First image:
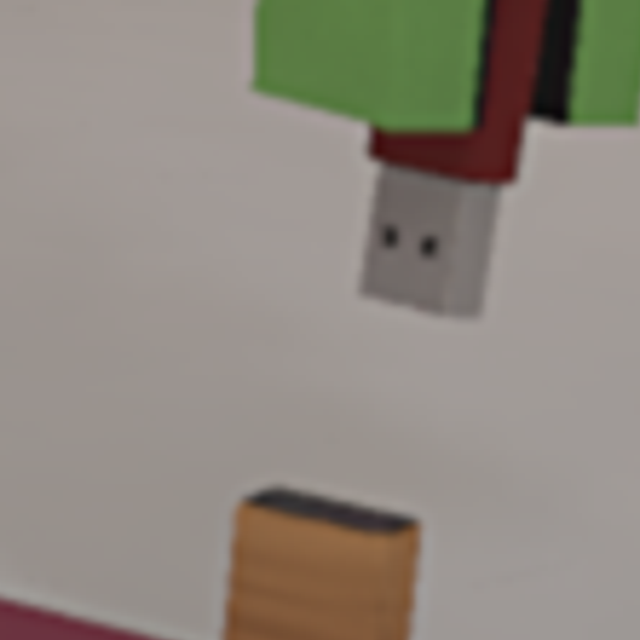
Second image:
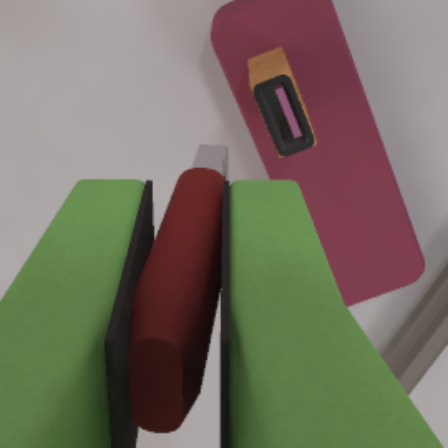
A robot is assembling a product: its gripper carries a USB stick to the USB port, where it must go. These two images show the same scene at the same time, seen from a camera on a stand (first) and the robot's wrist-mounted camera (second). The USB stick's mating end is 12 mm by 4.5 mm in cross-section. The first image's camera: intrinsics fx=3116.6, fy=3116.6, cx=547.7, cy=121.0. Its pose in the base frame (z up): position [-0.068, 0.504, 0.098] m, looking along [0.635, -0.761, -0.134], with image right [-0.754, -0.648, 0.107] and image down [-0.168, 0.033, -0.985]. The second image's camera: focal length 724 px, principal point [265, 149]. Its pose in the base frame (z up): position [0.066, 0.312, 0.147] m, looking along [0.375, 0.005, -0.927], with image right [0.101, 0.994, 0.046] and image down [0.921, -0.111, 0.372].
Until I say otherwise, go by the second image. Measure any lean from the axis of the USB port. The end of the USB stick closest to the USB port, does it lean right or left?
It leans right.

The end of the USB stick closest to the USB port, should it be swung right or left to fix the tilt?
It should be swung left.

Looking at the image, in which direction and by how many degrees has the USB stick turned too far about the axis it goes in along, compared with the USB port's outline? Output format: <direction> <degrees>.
clockwise 23.0

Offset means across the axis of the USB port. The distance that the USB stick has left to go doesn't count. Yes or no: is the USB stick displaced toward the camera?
No

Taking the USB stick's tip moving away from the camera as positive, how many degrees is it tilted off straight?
-1.9°
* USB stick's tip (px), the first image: [418, 307]
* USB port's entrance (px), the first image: [329, 510]
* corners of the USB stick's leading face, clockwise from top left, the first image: [356, 294], [394, 297], [482, 320], [443, 318]
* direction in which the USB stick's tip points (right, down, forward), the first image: [-0.16, 0.99, 0.03]
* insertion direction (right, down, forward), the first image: [-0.11, 0.99, 0.13]
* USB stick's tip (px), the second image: [214, 179]
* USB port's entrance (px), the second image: [284, 116]
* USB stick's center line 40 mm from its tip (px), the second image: [166, 350]
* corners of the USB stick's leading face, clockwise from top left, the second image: [199, 143], [228, 145], [228, 214], [200, 212]
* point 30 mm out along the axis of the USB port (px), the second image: [299, 189]
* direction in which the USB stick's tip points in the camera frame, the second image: [0.06, -0.41, 0.91]
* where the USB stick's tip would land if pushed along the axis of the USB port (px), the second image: [215, 142]
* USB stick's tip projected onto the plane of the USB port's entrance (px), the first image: [400, 483]

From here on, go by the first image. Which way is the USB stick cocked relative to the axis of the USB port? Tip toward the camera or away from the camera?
toward

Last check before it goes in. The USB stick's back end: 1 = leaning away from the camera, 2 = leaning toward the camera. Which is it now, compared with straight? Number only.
1

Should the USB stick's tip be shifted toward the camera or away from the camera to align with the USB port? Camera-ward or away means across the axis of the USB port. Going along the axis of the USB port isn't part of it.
toward
